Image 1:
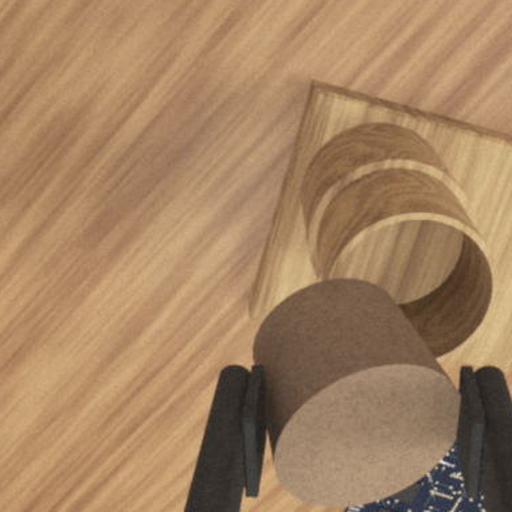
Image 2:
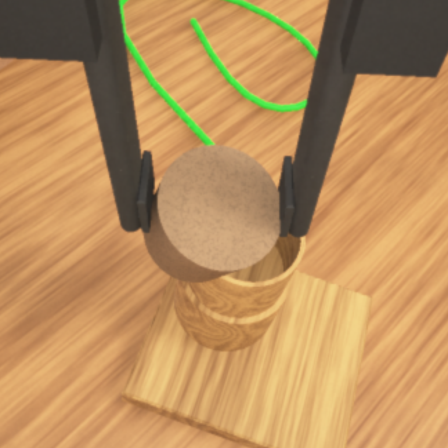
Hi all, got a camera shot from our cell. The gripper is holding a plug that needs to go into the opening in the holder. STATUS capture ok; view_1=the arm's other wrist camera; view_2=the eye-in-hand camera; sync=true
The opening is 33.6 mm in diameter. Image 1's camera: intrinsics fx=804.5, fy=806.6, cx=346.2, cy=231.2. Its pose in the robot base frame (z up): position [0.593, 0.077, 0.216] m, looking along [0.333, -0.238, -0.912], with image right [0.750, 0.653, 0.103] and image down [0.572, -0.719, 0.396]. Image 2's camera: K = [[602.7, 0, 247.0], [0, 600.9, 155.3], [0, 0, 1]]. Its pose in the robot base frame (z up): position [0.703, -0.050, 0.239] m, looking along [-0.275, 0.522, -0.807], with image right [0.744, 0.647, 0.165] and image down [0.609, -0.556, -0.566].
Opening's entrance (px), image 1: (413, 294)
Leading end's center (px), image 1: (328, 340)
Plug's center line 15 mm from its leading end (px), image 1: (351, 393)
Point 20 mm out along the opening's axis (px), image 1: (432, 345)
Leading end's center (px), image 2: (193, 231)
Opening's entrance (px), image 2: (249, 232)
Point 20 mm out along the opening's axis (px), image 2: (261, 201)
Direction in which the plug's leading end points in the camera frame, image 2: [-0.36, 0.37, 0.86]
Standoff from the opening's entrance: 7.8 mm
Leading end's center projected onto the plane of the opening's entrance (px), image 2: (191, 243)
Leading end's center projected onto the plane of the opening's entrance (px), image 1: (325, 320)
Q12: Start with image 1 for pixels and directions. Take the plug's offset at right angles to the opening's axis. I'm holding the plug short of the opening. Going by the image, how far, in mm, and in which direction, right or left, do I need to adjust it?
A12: 19.0 mm, right
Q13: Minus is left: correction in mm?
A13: 19.0 mm
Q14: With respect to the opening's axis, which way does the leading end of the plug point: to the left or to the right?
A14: Left
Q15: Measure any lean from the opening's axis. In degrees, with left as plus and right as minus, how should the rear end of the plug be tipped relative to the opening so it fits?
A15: +9°
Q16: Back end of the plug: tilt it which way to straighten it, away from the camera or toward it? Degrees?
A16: Toward the camera, 14°
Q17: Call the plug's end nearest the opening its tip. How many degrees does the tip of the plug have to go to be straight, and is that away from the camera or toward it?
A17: 14°, away from the camera
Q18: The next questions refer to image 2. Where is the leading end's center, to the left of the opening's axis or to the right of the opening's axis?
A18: Left
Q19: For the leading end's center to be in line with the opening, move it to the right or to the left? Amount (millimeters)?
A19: 16.7 mm right
